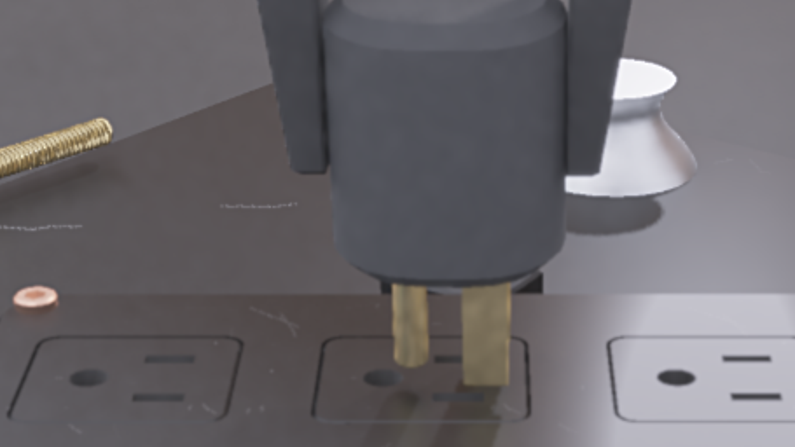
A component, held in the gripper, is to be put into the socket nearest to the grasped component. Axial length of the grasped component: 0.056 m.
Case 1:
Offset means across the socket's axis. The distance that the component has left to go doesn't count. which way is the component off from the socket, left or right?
right

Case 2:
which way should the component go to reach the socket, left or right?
left

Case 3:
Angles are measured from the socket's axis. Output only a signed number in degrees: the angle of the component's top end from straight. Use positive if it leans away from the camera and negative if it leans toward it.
-4

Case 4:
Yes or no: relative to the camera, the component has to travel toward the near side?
No

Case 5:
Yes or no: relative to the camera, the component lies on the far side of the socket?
No
